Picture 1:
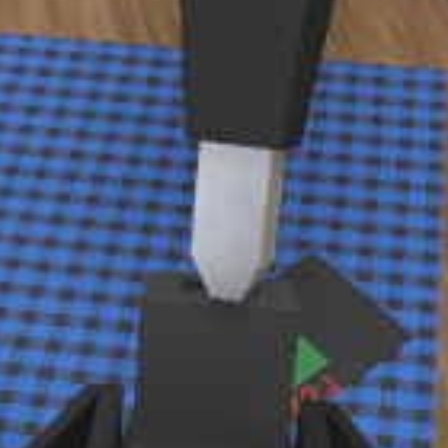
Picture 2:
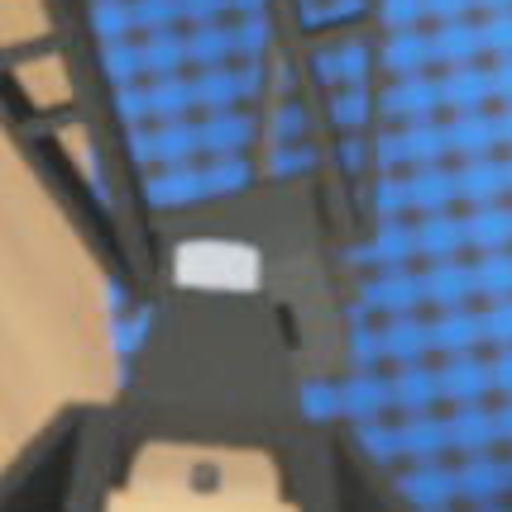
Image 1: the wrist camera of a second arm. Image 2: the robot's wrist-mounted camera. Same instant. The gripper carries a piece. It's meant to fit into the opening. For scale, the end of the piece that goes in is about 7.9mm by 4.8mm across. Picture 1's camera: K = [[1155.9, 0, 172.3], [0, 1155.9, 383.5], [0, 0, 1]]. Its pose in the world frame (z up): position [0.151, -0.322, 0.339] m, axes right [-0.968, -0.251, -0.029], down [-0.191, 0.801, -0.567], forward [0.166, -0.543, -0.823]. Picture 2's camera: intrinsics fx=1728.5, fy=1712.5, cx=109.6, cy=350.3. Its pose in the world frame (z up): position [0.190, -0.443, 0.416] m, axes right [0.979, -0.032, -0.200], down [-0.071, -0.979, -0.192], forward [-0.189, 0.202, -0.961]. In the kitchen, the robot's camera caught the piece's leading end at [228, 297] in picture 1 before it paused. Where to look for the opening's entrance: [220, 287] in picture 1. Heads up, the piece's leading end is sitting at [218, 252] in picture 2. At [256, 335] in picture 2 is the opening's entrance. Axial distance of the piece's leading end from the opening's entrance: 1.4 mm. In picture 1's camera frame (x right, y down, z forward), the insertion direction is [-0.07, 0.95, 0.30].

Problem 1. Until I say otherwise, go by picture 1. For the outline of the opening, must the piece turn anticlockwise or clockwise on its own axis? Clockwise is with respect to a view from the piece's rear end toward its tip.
anticlockwise

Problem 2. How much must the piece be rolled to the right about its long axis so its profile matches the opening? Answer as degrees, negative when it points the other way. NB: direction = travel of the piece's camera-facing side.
+21.7

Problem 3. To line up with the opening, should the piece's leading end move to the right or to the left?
left

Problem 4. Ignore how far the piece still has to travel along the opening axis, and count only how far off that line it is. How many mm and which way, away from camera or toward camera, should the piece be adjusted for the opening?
11.1 mm away from the camera.

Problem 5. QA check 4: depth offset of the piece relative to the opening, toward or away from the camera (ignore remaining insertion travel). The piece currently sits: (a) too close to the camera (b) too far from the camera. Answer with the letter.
a
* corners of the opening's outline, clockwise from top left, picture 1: [182, 279], [258, 284], [260, 295], [181, 290]
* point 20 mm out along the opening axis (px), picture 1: [234, 109]
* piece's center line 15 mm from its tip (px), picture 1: [242, 154]
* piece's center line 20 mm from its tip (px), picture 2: [213, 338]
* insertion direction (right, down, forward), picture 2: [0.07, -0.45, 0.89]
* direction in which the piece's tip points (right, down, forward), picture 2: [0.08, -0.46, 0.89]
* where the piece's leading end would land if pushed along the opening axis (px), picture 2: [218, 246]
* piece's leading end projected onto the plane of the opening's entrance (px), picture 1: [227, 310]
